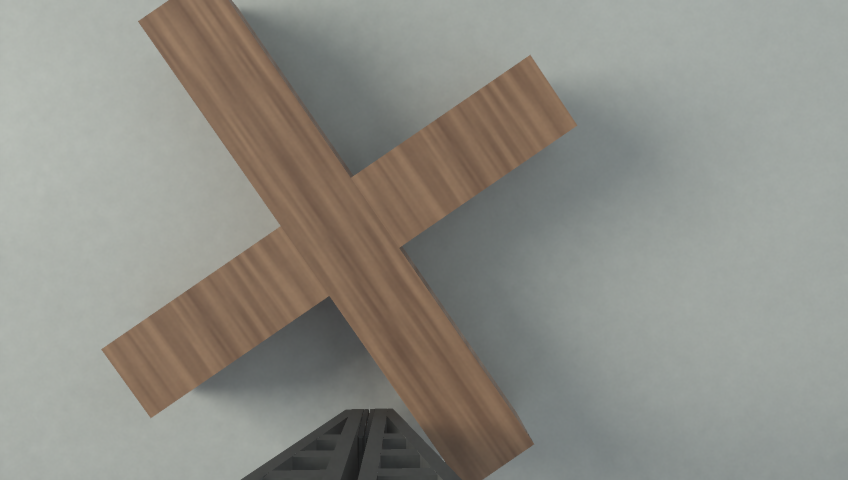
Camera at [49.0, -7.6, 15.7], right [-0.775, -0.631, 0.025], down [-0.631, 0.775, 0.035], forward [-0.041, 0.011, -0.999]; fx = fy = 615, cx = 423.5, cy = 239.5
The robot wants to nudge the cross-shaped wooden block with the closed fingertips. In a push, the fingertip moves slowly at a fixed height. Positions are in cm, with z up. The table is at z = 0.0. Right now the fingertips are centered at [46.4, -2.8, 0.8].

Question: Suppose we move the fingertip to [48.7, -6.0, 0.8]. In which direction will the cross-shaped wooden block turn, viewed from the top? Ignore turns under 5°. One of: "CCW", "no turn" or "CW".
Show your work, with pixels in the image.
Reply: The push goes from [369, 436] to [377, 275].
In the image, it goes mostly up.
The center of mass is at [345, 235].
The push's line passes right of the center of mass.
Pushing up, right of the center of mass, turns it counterclockwise.
Answer: CCW
